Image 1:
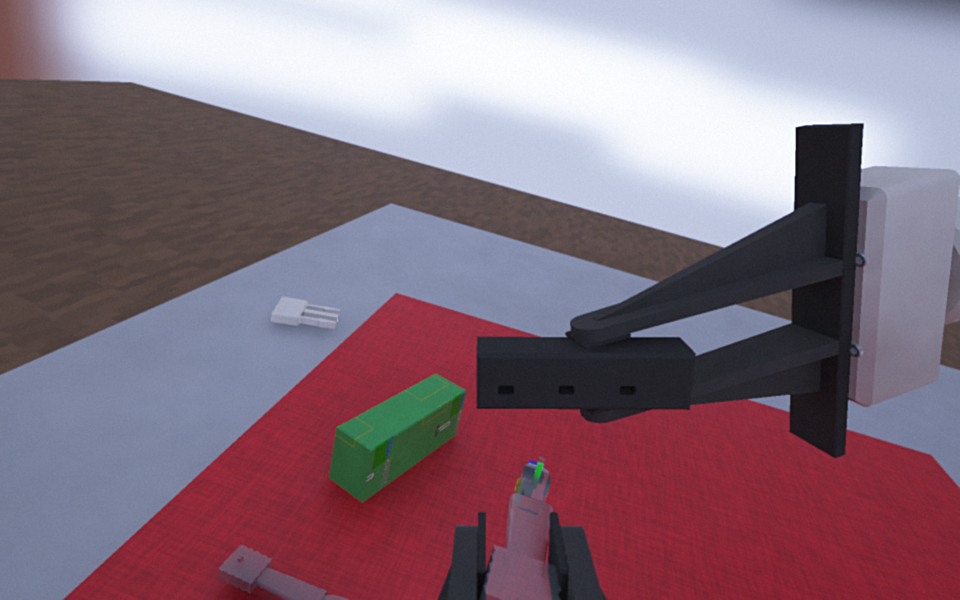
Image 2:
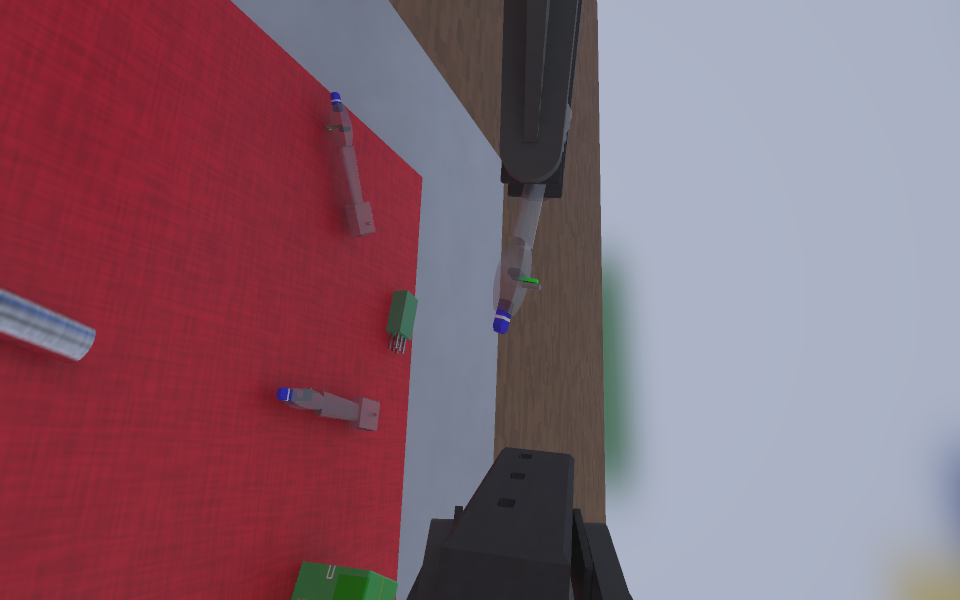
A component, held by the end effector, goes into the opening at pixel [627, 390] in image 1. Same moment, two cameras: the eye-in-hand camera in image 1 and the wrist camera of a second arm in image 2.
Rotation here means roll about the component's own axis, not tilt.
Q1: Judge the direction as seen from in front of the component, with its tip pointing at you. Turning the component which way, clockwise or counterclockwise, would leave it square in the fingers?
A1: Clockwise
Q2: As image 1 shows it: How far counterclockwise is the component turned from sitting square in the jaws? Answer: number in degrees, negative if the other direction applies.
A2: -16
